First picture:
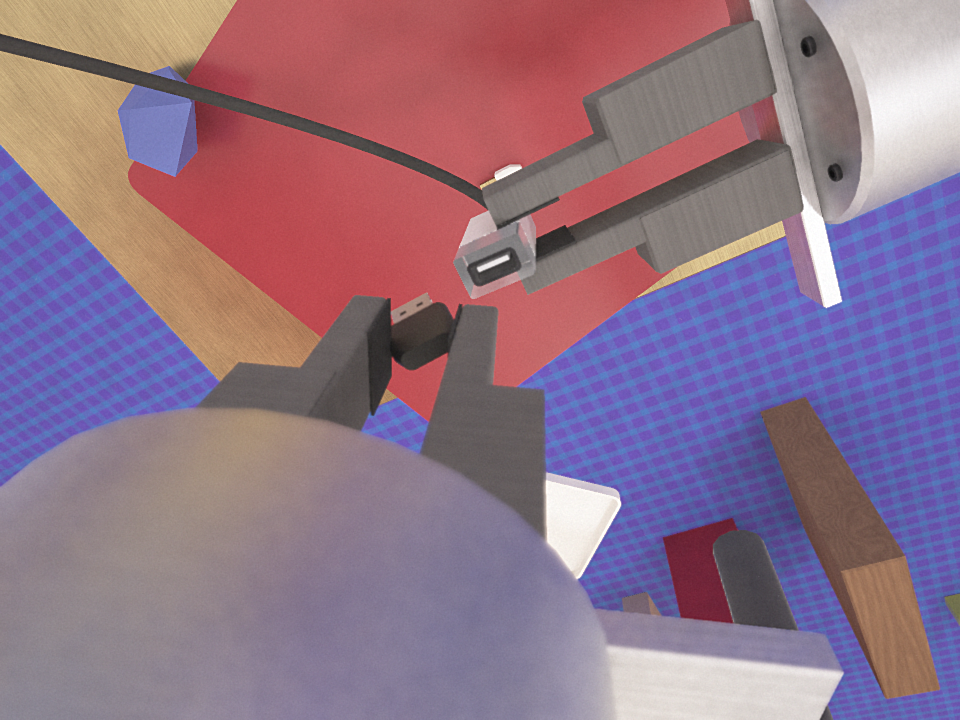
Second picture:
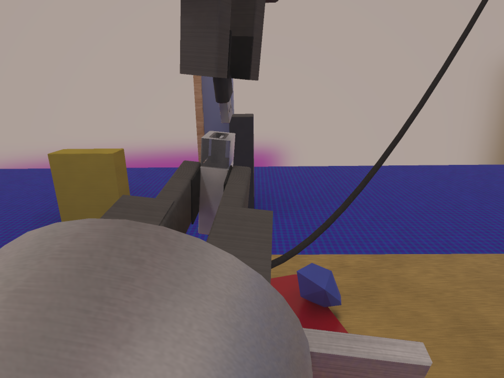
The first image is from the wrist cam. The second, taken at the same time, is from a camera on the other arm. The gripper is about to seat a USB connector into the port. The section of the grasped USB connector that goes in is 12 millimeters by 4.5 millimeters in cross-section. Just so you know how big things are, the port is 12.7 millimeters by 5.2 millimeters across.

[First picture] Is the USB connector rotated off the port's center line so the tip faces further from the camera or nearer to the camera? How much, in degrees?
Further, 7 deg

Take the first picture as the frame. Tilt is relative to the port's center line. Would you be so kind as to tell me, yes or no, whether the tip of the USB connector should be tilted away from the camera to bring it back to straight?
No

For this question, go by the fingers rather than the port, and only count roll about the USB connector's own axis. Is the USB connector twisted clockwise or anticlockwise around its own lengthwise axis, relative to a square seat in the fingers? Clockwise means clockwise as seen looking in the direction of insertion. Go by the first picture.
Anticlockwise

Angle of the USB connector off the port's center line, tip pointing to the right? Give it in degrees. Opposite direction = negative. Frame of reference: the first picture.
-17

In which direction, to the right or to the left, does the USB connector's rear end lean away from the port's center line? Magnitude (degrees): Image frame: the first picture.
Right, 17 deg

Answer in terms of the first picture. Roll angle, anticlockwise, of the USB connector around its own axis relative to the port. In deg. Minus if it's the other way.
0

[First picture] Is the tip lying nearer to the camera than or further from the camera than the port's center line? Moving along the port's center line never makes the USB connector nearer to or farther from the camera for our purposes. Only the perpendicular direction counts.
Further

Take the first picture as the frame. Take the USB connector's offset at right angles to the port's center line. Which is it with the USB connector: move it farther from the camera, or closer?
Move it closer to the camera, 18.7 mm.

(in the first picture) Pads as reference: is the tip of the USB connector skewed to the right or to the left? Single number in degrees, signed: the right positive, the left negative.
-19

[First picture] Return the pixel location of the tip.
(412, 307)

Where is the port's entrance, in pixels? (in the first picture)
(494, 267)

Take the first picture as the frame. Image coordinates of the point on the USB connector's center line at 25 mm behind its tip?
(425, 343)

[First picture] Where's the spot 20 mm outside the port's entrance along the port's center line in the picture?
(488, 292)

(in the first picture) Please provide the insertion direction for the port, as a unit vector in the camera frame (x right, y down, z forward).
[0.09, -0.46, 0.88]

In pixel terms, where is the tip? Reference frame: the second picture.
(227, 118)

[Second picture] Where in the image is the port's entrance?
(219, 135)

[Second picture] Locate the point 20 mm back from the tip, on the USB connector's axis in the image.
(222, 81)

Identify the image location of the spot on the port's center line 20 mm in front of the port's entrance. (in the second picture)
(221, 91)

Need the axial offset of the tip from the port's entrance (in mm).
4.7 mm

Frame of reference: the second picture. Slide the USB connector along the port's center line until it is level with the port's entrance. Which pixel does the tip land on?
(226, 127)

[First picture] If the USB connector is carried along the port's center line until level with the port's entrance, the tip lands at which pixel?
(415, 301)

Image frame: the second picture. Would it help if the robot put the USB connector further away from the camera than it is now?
No

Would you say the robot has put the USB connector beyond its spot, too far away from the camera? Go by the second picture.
Yes
